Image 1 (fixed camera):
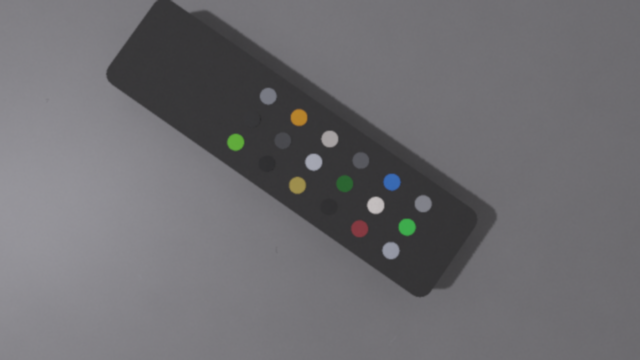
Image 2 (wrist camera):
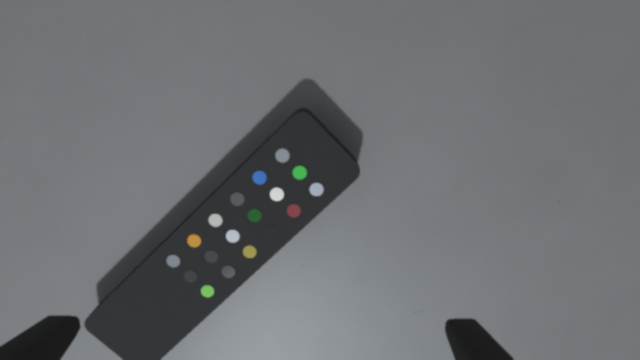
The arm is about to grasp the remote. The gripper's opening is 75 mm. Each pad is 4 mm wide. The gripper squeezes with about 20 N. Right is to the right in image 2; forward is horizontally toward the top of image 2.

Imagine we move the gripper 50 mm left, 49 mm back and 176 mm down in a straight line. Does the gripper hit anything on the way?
Yes.
